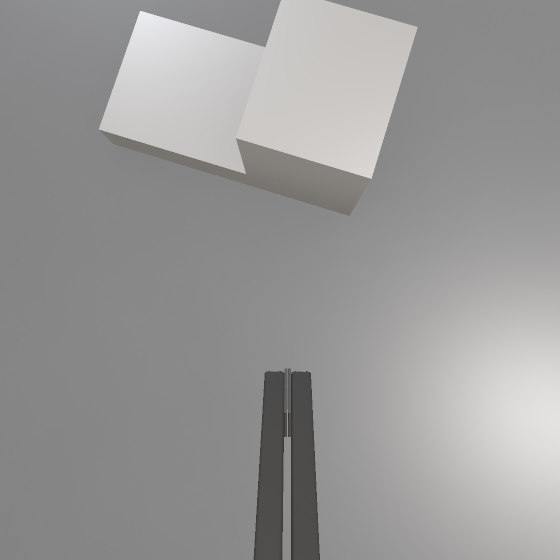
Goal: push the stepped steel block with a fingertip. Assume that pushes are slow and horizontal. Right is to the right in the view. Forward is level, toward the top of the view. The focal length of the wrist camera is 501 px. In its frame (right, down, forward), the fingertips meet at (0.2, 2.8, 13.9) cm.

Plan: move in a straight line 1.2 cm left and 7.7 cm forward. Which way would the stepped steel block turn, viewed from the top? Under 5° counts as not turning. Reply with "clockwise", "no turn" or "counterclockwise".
clockwise
